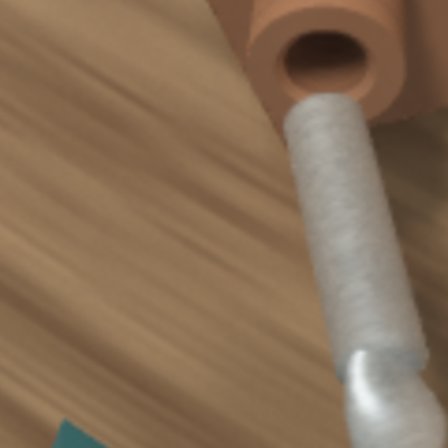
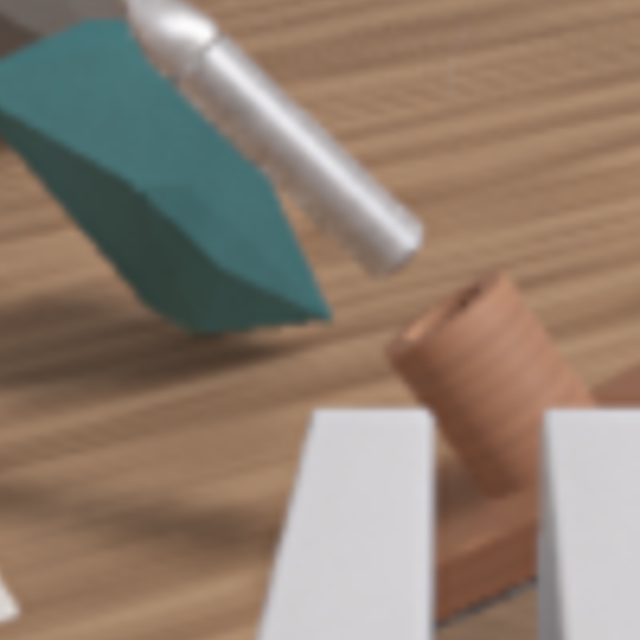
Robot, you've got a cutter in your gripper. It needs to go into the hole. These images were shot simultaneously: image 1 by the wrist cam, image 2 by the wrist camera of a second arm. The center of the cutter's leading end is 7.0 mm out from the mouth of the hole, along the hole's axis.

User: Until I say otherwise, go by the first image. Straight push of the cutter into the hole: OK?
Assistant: No. Swing the cutter's back end 11 degrees left and 3 degrees towards the camera, pivoting on its leading end. Then slide it straight in.
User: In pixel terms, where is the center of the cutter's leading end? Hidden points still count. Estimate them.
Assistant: x=323, y=117
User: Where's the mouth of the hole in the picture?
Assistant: x=325, y=69
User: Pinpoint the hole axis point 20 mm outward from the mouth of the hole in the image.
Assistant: x=316, y=214
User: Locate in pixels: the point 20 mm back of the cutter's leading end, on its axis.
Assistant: x=362, y=280
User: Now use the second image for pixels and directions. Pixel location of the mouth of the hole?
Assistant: x=443, y=312
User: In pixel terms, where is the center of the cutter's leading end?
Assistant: x=403, y=257
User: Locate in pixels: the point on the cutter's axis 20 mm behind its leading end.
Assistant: x=261, y=121
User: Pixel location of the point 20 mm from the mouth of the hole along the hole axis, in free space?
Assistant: x=330, y=152
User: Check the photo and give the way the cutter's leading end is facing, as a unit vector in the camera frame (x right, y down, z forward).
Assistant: [0.70, 0.69, 0.17]
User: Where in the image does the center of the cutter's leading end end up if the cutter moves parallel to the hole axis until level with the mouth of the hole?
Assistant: x=442, y=313
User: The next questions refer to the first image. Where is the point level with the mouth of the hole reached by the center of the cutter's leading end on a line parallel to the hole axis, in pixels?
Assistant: x=325, y=70
